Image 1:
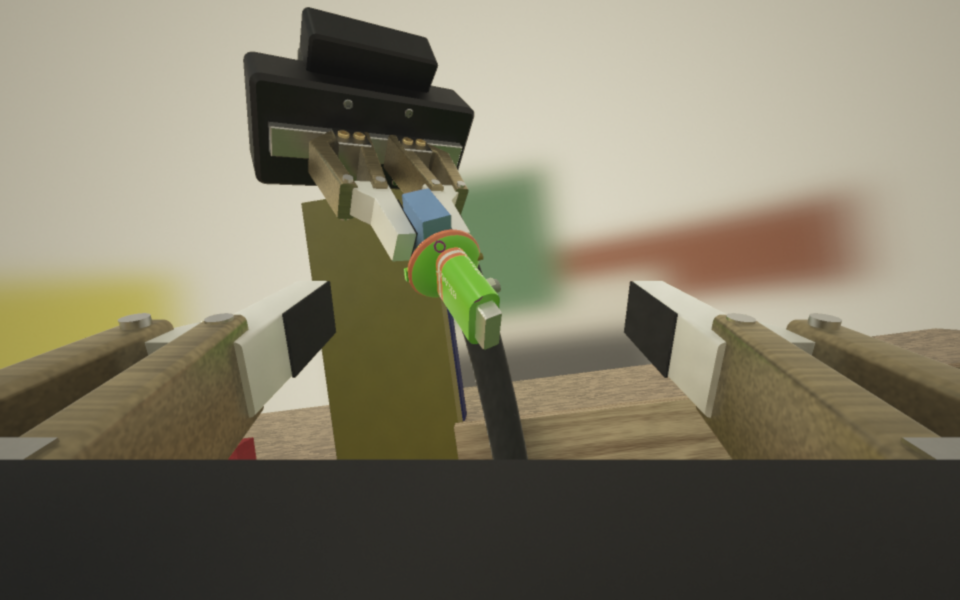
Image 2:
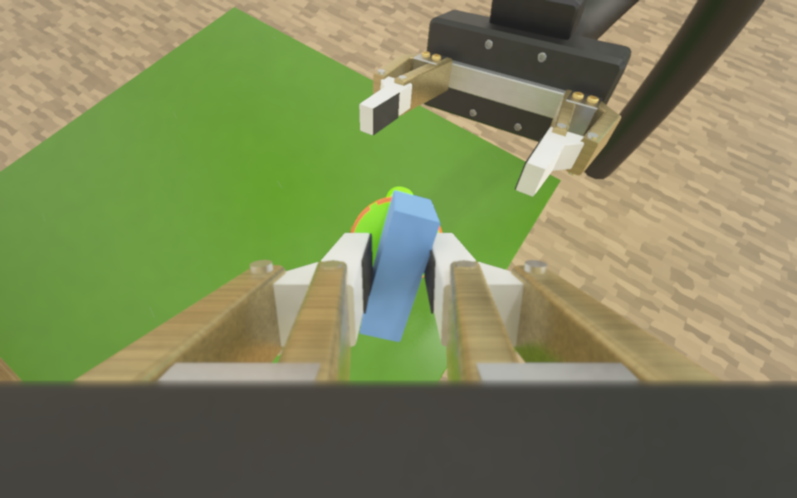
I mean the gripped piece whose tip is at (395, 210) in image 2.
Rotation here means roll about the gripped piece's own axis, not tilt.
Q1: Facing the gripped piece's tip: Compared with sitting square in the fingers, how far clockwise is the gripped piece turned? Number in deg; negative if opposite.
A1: -15.5
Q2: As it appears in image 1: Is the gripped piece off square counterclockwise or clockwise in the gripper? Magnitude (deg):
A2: Counterclockwise, 15.5°
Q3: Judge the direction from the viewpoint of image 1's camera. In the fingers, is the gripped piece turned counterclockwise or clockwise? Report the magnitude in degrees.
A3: Counterclockwise, 15.5°
